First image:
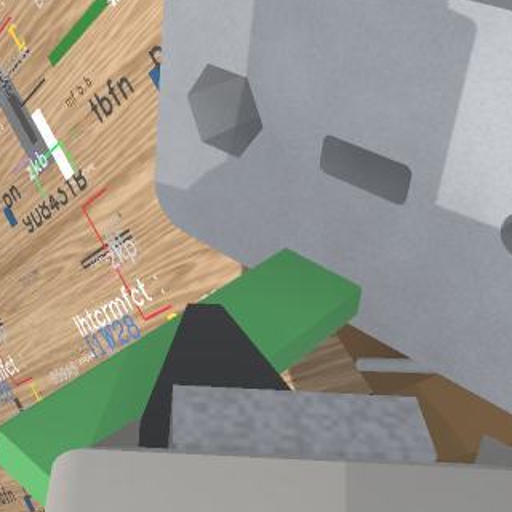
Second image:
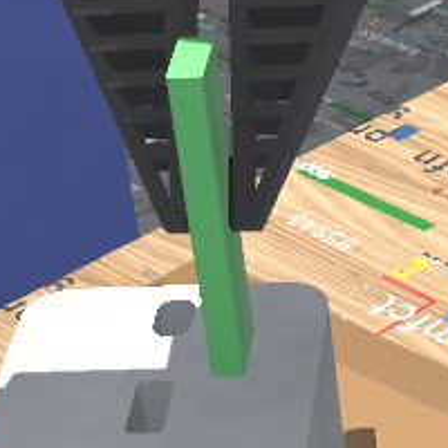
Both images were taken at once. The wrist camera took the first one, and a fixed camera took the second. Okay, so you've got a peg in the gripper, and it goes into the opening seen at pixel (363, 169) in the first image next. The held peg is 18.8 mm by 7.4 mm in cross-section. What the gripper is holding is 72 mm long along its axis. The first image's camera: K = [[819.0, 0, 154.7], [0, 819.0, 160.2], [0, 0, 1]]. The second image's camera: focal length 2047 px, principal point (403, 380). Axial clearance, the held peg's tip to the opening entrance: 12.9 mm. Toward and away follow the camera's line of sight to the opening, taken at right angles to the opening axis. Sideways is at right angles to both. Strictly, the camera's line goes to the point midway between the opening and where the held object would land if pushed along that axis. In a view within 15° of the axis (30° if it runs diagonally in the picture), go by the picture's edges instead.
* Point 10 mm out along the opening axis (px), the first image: (335, 185)
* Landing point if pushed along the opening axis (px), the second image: (240, 400)
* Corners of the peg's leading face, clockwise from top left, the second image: (222, 329), (254, 328), (244, 376), (211, 377)
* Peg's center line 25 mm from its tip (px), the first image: (240, 336)
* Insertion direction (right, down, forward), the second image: [0.07, 0.82, 0.57]
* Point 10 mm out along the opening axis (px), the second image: (143, 370)
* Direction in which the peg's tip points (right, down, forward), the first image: [0.70, -0.30, 0.65]
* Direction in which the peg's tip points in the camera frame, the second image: [0.07, 0.82, 0.57]
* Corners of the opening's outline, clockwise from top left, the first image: (324, 132), (413, 168), (404, 207), (318, 170)
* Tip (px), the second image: (233, 352)
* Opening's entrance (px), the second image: (149, 406)

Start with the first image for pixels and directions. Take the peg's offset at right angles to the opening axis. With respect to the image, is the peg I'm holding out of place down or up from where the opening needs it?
down

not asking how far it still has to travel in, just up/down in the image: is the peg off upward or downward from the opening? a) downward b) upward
a

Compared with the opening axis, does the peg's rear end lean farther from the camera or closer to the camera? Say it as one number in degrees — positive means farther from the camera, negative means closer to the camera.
0
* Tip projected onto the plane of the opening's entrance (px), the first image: (353, 256)
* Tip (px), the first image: (318, 281)

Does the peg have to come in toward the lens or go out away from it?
in

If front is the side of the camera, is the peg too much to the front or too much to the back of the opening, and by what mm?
Too much to the back, 15 mm.
